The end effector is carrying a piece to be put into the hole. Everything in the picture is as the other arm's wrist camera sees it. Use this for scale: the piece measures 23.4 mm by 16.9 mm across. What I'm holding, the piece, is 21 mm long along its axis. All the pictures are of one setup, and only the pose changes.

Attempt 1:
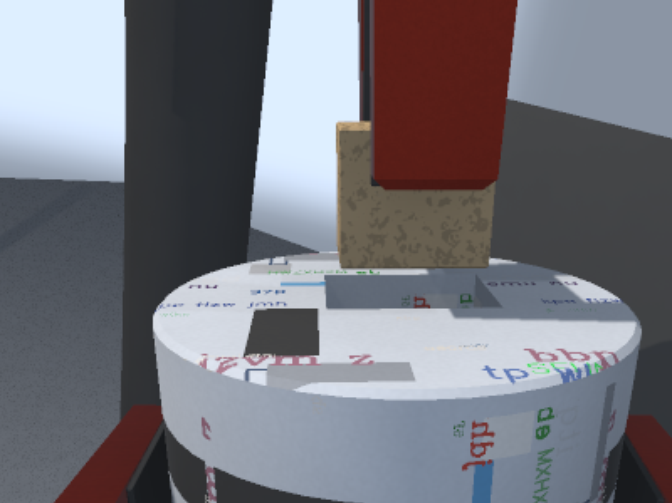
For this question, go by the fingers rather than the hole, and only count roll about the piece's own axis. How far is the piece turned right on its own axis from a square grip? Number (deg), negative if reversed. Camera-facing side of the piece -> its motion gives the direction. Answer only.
0.0
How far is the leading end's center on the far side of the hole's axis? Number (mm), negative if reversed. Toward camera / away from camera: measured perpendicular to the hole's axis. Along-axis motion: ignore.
0.0

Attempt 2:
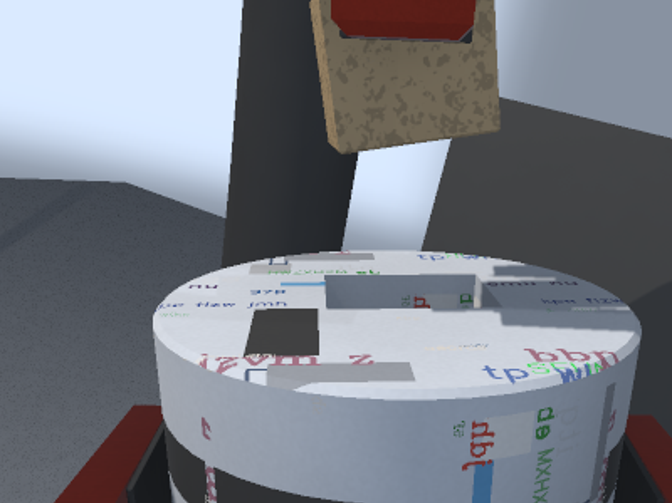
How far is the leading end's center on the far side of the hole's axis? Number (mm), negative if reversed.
-3.5
